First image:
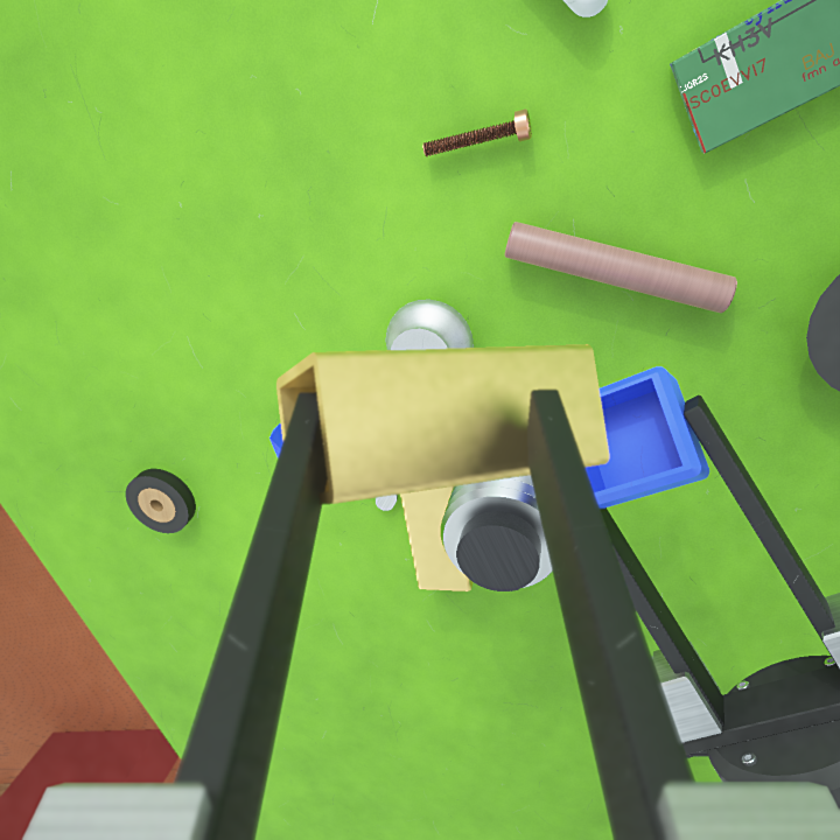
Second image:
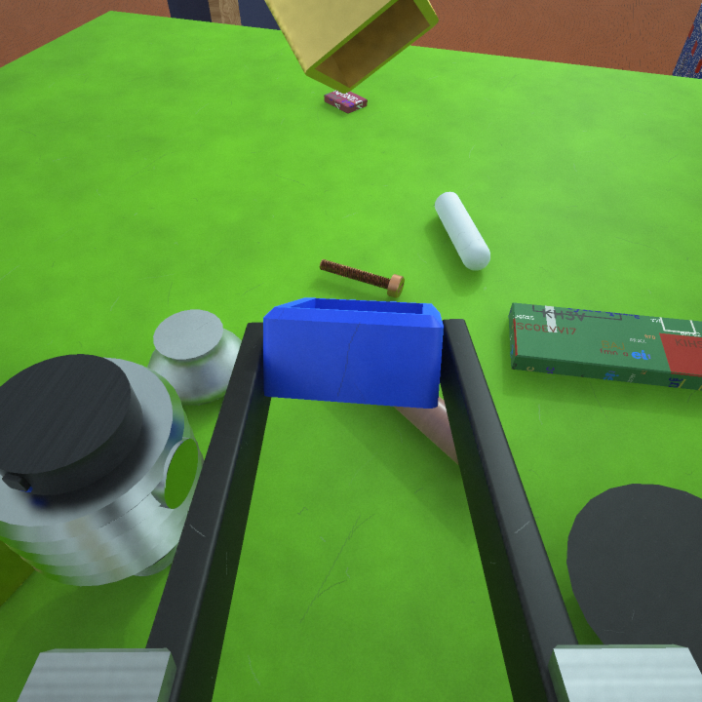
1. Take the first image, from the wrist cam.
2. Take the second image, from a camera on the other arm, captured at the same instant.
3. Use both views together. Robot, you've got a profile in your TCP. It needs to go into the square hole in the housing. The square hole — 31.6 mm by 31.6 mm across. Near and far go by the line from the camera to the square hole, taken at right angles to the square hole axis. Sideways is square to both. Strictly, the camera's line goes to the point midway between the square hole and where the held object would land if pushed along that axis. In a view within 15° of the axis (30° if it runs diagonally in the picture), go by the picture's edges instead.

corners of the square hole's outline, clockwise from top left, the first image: [565, 409], [651, 377], [682, 465], [591, 493]
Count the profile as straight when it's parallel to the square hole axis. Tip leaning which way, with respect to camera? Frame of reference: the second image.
Toward the camera.
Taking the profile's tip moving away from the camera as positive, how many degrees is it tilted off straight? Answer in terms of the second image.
-4°
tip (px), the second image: [375, 46]
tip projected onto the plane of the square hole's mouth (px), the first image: [622, 436]
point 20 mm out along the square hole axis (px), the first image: [604, 429]
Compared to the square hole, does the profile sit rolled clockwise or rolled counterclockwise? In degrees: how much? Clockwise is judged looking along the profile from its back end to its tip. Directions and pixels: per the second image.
clockwise, 13°
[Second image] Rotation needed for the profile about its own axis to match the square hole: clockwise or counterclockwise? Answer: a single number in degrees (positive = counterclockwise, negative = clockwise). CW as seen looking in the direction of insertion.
13
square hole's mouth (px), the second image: [362, 305]
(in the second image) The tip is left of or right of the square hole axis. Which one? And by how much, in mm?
0 mm
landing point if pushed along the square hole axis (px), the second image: [363, 305]
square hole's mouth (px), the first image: [621, 436]
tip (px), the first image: [561, 411]
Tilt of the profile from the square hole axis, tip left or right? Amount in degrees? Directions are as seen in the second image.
right, 32°
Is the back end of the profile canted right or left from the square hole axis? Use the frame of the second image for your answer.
left
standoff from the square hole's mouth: 63 mm
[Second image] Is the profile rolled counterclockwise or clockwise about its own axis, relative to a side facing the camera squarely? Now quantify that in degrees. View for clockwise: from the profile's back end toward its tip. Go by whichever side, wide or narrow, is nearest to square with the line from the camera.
clockwise, 7°
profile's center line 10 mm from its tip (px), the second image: [354, 8]
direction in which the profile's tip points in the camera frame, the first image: [0.88, -0.08, 0.47]
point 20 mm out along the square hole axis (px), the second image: [365, 227]
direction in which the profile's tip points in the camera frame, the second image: [0.49, 0.87, 0.09]
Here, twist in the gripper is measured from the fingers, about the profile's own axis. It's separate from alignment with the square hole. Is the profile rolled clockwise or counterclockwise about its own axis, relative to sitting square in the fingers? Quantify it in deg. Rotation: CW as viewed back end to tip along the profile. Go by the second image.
counterclockwise, 15°
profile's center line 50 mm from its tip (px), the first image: [390, 427]
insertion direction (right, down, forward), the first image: [0.53, 0.11, 0.84]
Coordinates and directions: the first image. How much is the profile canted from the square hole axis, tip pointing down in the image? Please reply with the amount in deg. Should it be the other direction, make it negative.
-21
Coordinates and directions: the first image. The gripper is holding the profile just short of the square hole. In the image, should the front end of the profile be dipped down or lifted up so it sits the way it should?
down
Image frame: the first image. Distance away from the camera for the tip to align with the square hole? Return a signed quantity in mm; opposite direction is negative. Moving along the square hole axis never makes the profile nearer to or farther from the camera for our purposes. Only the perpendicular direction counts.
1
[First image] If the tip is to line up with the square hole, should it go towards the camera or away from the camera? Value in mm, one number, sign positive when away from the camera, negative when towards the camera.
1
